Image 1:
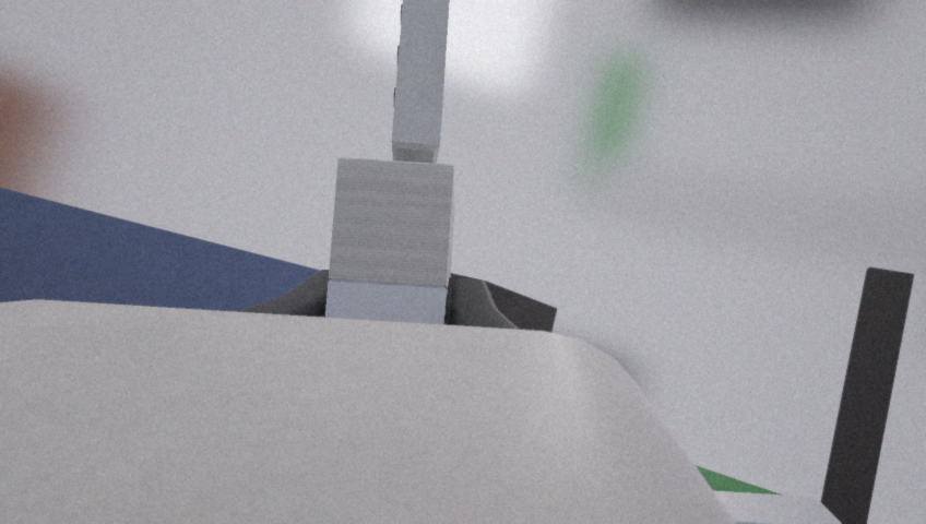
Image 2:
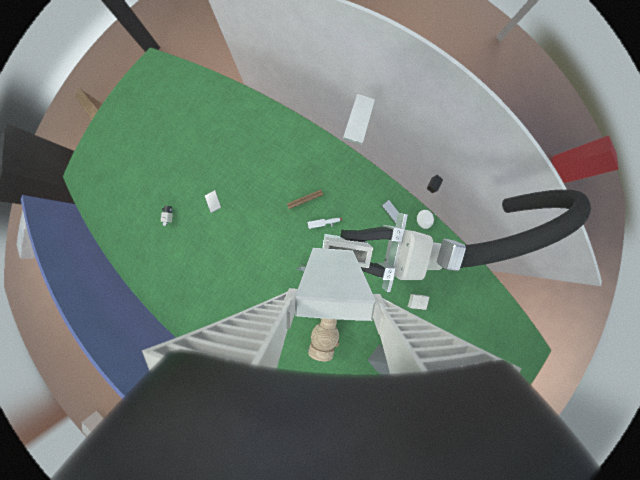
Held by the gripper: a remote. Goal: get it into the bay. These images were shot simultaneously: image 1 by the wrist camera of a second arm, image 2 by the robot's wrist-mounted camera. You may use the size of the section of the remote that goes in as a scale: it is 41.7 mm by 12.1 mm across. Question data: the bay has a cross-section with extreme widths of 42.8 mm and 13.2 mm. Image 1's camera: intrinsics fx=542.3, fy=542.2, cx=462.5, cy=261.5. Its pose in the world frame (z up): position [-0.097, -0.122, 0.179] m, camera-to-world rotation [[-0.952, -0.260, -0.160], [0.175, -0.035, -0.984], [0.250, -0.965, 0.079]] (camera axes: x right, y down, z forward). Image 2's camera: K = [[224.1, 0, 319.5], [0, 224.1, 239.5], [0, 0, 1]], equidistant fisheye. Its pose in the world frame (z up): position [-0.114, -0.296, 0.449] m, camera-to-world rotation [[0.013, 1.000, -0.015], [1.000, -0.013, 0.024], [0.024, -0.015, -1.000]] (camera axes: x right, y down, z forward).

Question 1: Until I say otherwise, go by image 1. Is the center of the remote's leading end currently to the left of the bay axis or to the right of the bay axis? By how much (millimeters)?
Right, 1.3 mm

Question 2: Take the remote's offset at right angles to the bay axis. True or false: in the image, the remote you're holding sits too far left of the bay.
False

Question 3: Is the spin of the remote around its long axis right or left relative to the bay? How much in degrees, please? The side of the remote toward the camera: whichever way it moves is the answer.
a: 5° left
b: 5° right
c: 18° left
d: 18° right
b

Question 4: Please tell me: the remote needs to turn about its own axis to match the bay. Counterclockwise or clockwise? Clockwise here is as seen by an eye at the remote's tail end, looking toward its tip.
Clockwise

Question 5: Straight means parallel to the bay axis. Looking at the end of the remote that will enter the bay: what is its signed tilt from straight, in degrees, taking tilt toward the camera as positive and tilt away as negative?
3°

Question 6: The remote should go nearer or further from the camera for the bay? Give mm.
Nearer, 17.5 mm.

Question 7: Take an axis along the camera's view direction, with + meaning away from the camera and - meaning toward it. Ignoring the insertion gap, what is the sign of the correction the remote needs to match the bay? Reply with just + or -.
-

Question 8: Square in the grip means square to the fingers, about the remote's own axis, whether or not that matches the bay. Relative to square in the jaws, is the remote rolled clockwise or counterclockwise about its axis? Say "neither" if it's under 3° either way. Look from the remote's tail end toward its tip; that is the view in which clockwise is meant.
neither
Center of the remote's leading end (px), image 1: [413, 171]
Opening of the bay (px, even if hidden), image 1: [407, 187]
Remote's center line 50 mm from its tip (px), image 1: [425, 9]
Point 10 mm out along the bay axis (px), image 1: [410, 149]
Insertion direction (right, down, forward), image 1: [-0.06, 1.00, -0.07]
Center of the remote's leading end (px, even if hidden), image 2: [332, 254]
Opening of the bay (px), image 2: [347, 254]
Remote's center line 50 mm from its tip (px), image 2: [333, 268]
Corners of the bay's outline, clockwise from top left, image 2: [329, 245], [367, 251], [365, 263], [327, 257]
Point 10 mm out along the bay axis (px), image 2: [349, 256]
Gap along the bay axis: 8.6 mm
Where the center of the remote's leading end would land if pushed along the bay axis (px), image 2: [332, 252]
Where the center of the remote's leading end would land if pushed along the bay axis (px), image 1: [411, 200]
